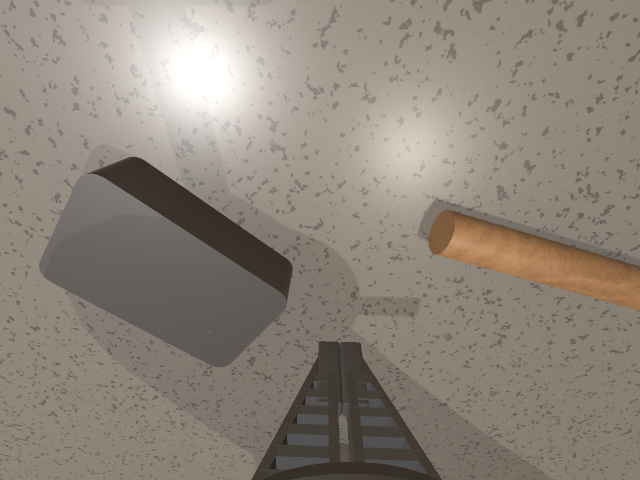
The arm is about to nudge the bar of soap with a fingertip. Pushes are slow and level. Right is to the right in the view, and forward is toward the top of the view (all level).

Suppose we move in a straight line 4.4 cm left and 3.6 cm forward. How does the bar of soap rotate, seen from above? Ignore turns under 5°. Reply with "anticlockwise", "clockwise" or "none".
anticlockwise

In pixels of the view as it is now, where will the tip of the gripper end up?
[232, 280]

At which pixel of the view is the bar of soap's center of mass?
[179, 269]

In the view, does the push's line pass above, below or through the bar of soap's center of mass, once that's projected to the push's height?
Above it

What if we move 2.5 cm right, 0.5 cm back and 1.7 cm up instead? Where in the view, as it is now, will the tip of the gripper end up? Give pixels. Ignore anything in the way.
[401, 388]
